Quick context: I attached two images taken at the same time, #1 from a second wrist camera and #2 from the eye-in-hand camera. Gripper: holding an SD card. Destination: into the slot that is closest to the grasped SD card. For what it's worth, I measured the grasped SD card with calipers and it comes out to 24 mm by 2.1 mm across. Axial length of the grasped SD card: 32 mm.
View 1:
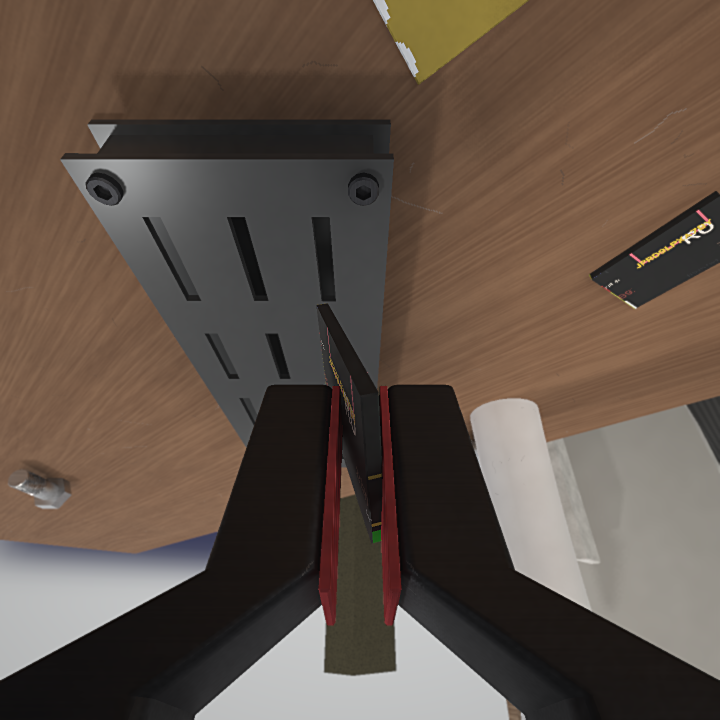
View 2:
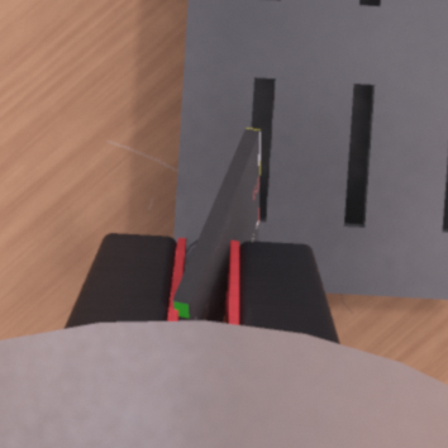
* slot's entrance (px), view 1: (325, 264)
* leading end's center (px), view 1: (328, 362)
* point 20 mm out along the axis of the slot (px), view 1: (320, 331)
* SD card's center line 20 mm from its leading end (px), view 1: (352, 421)
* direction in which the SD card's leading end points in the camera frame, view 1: [-0.25, -0.43, 0.87]
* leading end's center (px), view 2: (252, 192)
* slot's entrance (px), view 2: (260, 150)
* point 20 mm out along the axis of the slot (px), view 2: (265, 175)
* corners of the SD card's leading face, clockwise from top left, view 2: (246, 126), (260, 129), (259, 252), (245, 249)
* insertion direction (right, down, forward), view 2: [-0.02, -0.05, 1.00]
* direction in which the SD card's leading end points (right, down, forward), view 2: [0.26, -0.50, 0.82]
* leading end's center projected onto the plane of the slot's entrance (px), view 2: (248, 153)
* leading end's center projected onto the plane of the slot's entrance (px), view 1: (334, 261)
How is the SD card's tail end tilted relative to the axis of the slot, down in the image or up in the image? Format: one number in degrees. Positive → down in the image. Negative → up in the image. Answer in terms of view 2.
+27
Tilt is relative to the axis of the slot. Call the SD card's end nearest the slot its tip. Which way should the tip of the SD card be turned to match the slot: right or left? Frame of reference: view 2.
Left
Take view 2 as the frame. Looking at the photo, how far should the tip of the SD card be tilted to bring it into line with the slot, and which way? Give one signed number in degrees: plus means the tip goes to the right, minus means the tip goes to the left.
-16°
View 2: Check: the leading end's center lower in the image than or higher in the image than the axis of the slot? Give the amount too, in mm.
1 mm lower
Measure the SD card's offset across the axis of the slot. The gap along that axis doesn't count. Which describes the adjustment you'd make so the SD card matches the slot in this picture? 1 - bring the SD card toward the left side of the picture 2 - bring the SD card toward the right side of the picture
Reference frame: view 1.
1
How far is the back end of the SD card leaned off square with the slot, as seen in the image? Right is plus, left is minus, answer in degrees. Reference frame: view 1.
11°
